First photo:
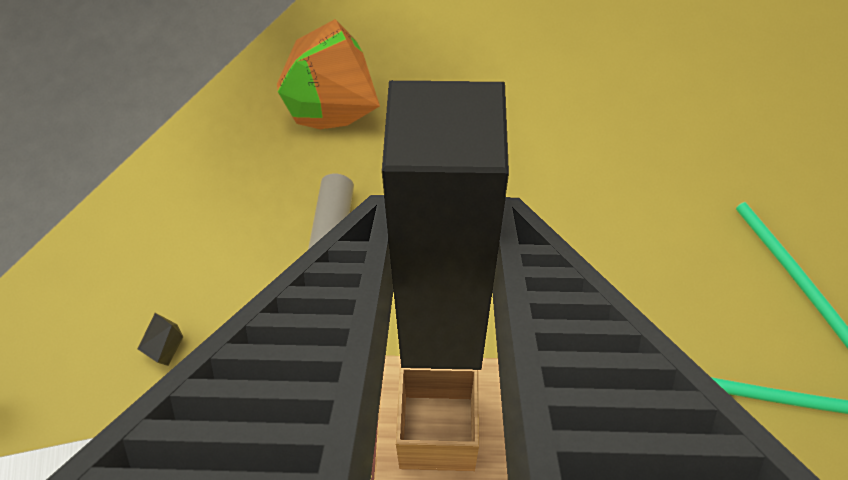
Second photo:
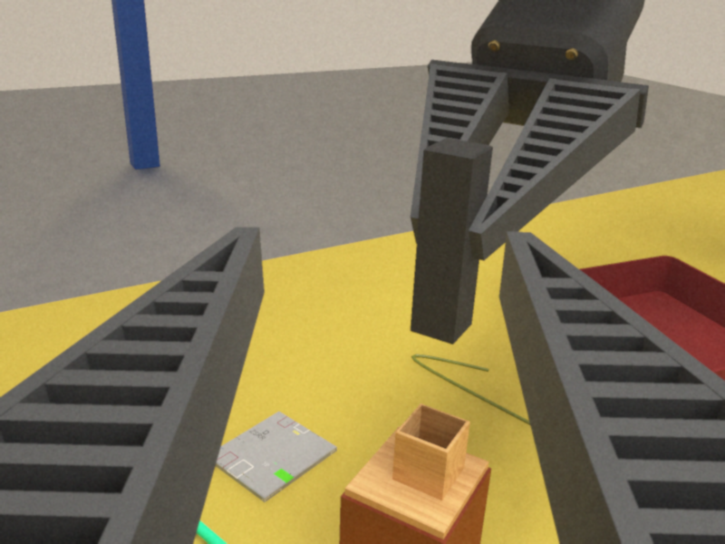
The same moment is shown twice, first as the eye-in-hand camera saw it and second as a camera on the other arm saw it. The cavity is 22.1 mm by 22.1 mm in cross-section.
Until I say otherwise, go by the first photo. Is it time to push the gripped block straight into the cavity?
Yes. It's lined up and straight, so guide it straight in.
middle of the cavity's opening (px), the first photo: (438, 404)
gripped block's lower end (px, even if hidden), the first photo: (441, 333)
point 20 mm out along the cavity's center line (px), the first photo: (438, 379)
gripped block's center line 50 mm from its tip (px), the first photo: (444, 216)
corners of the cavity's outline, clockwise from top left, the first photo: (403, 369), (474, 371), (474, 441), (399, 439)
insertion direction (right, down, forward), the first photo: [0.01, 0.55, 0.84]
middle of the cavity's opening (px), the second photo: (433, 426)
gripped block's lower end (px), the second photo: (441, 328)
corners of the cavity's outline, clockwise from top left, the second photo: (421, 405), (466, 421), (446, 449), (399, 431)
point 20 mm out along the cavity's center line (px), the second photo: (437, 388)
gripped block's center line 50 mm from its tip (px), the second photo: (452, 213)
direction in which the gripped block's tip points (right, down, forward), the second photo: [-0.04, 0.90, 0.43]
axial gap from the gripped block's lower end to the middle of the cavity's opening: 49 mm
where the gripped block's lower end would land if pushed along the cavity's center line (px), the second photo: (431, 425)
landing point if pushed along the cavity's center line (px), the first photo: (440, 404)
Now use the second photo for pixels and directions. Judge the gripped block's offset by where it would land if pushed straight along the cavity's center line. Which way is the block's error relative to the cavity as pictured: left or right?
Left
